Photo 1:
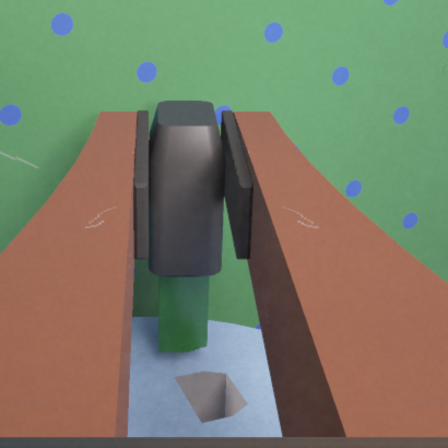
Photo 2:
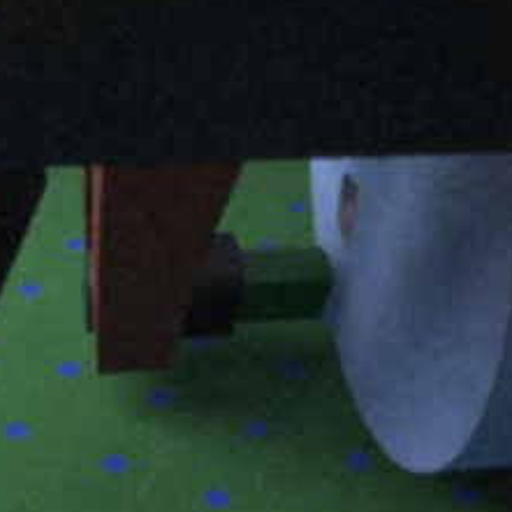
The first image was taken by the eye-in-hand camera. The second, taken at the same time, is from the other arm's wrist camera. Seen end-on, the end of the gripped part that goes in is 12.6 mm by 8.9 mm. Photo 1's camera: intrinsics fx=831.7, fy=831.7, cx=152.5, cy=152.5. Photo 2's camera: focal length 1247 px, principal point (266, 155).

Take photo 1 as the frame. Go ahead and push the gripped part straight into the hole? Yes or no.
No. Roll the gripped part 19° counterclockwise, as seen from its back end. Move the gripped part 6 mm right and 14 mm closer to the camera. Then push it straight in.
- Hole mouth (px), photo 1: (212, 393)
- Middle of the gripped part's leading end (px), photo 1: (181, 333)
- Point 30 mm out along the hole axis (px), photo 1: (217, 237)
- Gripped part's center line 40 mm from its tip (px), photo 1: (186, 132)
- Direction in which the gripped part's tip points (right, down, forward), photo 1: [0.00, 0.93, 0.36]
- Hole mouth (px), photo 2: (346, 208)
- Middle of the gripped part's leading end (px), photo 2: (323, 279)
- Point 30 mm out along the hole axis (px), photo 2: (181, 215)
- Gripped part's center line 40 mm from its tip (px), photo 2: (105, 290)
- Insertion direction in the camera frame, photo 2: [0.97, -0.03, 0.23]
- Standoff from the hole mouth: 3 mm
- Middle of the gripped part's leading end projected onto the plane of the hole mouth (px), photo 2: (337, 278)
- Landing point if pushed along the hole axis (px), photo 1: (181, 345)
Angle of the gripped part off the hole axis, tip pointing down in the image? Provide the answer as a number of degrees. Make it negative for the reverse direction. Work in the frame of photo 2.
0
